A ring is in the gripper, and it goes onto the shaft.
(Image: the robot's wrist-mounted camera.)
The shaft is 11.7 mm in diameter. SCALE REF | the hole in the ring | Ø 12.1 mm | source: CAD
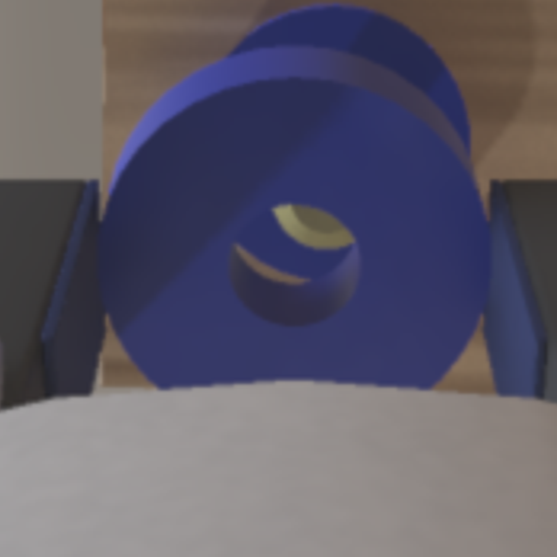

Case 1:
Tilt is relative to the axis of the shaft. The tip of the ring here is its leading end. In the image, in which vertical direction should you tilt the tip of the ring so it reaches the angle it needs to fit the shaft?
Down

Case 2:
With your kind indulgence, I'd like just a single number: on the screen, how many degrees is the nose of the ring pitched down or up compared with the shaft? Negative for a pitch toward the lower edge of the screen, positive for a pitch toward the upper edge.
+13°

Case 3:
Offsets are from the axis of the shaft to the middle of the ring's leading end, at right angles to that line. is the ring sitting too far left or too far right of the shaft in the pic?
too far left

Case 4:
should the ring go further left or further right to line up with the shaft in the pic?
further right

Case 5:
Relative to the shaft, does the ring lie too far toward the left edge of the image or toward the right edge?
It lies too far toward the left edge.
